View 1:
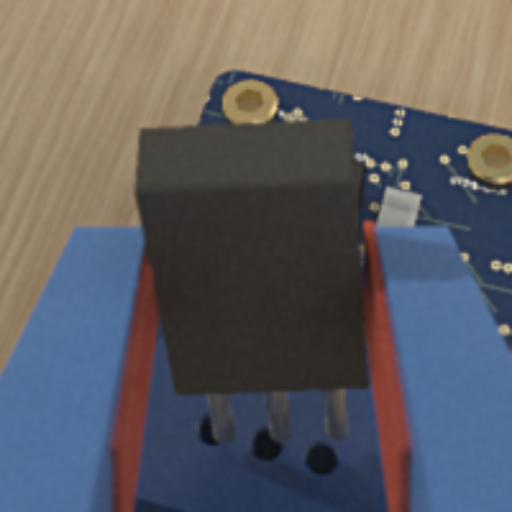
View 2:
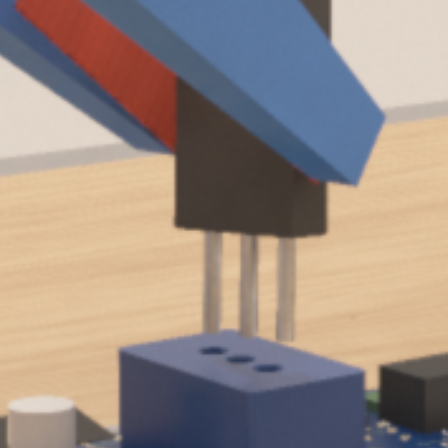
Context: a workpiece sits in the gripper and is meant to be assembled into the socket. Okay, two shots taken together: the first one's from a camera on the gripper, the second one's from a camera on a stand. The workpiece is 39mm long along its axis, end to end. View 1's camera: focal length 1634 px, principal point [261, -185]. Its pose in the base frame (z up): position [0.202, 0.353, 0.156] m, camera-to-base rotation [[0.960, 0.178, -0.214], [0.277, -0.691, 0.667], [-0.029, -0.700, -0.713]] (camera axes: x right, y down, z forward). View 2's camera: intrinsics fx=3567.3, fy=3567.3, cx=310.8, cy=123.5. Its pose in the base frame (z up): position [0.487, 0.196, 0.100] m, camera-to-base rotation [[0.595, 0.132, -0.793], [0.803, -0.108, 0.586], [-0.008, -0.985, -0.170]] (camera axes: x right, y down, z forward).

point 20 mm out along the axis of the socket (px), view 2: [237, 177]
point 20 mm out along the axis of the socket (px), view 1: [261, 340]
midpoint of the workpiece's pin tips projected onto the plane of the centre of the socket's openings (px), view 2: [248, 361]
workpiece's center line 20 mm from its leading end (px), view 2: [251, 151]
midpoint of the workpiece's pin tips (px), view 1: [281, 432]

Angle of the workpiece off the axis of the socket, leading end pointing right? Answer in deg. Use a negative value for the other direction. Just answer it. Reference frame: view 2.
-2

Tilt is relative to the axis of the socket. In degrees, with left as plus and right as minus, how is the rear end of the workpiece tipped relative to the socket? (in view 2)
-2°

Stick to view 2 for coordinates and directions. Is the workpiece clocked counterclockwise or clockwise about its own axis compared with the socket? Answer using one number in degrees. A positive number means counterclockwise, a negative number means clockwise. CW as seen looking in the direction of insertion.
16

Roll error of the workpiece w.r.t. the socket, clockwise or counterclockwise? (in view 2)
counterclockwise

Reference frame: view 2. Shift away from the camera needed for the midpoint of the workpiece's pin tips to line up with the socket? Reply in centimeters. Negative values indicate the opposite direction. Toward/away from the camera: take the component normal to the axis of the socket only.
0.1
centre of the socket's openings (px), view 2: [240, 359]
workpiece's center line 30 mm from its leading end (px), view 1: [254, 227]
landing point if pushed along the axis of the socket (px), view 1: [281, 445]
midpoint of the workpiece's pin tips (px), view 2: [248, 336]
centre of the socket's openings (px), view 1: [267, 443]

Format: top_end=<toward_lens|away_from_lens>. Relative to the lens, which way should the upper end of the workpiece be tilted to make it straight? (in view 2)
top_end=toward_lens

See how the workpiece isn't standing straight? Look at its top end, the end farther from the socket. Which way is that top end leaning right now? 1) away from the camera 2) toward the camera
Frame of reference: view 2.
1
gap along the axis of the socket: 0.3 cm
